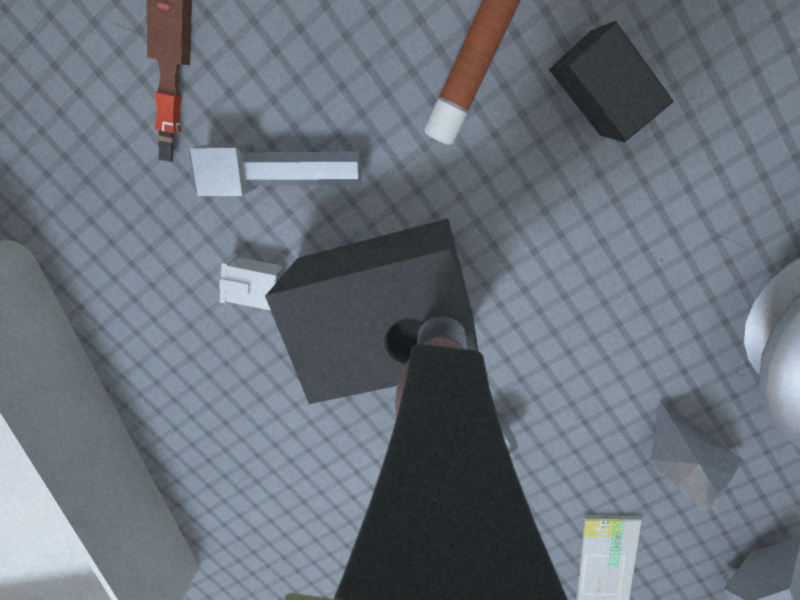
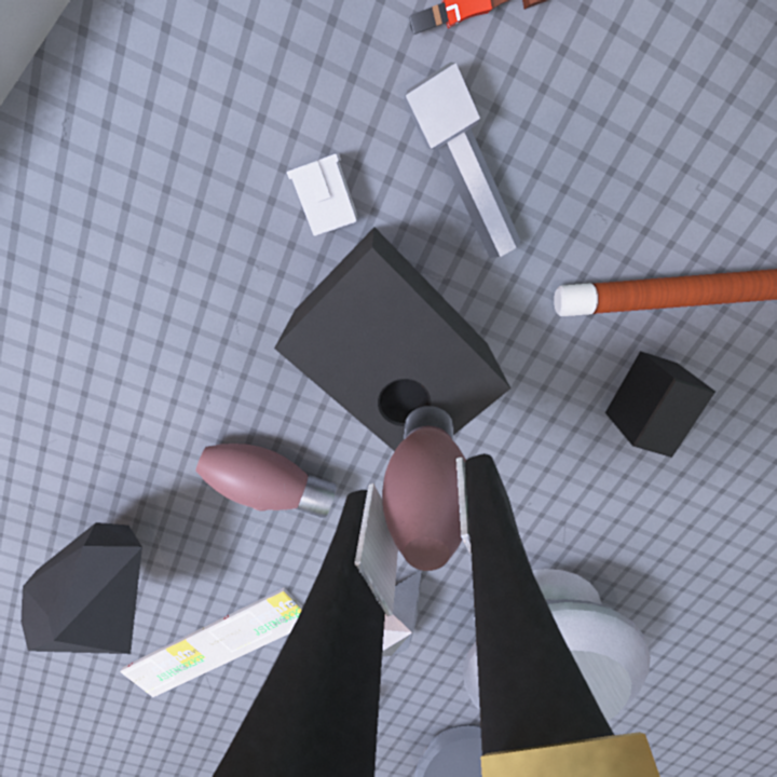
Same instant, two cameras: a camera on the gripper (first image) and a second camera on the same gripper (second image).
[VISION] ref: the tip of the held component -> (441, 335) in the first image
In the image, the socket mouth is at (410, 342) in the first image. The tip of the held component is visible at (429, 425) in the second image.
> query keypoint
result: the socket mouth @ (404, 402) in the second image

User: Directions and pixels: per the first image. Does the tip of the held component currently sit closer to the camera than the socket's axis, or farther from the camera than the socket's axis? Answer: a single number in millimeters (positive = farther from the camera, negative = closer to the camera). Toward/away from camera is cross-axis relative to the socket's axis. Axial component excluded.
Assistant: -4
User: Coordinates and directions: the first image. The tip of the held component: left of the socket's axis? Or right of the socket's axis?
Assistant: right
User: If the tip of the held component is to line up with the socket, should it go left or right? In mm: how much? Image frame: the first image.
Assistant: left, 10 mm
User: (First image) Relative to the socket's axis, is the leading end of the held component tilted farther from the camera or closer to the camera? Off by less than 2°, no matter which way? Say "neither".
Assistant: closer
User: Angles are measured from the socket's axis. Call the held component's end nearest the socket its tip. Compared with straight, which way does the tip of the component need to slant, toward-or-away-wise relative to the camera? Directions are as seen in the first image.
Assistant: Away from the camera
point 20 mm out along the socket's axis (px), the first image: (406, 374)
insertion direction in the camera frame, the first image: [0.07, -0.38, 0.92]
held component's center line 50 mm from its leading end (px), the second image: (426, 544)
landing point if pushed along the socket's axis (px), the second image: (428, 422)
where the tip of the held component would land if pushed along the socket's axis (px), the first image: (441, 333)
